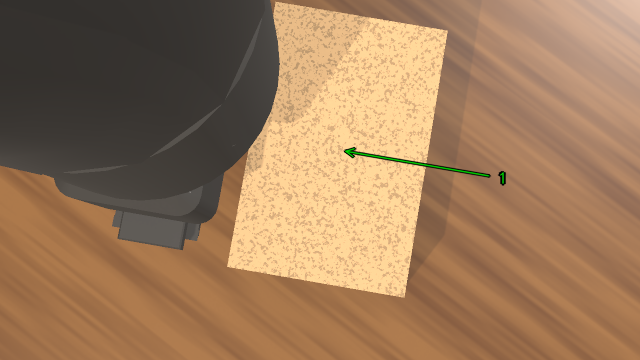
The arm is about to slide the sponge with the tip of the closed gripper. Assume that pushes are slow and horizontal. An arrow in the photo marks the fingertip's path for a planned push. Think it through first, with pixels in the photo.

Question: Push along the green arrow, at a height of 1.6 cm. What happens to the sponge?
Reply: Center of mass: (338, 152)
Path: (488, 175) to (345, 151)
The line of the push goes through the center of mass.
That leaves almost no lever to turn it.
Answer: It slides along with almost no turn.
